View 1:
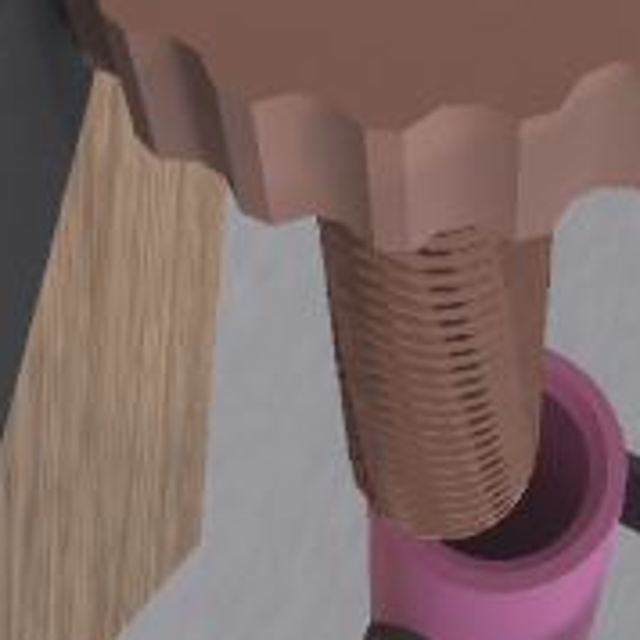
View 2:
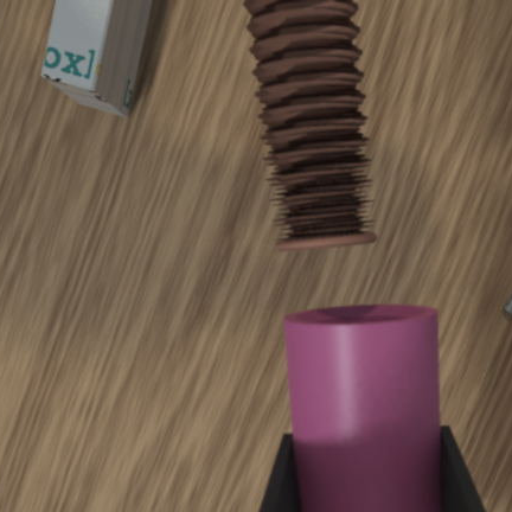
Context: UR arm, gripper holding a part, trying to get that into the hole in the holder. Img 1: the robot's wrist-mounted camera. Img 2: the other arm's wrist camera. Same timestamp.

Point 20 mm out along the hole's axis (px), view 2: (355, 202)
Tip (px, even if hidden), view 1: (443, 448)

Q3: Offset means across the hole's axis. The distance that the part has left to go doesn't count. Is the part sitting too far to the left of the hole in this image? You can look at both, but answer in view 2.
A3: Yes

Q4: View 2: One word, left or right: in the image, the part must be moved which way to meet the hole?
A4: right
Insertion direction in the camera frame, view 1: [-0.03, 0.60, 0.80]
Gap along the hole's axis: 12.3 mm
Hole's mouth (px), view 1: (497, 460)
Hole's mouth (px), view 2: (360, 313)

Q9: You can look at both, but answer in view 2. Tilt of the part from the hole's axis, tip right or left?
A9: Right

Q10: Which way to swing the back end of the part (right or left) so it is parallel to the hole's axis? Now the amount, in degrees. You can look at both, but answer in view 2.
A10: Right, 3 degrees
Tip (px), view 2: (326, 246)

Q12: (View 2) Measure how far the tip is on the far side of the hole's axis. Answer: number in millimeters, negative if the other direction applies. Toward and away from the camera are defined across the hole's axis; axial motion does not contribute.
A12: +4.2

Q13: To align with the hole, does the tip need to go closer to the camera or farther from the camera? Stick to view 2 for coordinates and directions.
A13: Closer
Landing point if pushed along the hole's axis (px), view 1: (441, 489)
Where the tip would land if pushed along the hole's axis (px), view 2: (330, 312)
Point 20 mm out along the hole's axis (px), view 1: (504, 390)
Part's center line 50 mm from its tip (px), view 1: (436, 259)
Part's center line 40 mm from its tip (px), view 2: (301, 9)

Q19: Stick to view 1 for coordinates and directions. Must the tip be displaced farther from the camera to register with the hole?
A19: Yes

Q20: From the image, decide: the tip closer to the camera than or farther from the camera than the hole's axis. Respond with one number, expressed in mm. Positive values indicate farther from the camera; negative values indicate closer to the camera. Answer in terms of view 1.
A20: -3.8
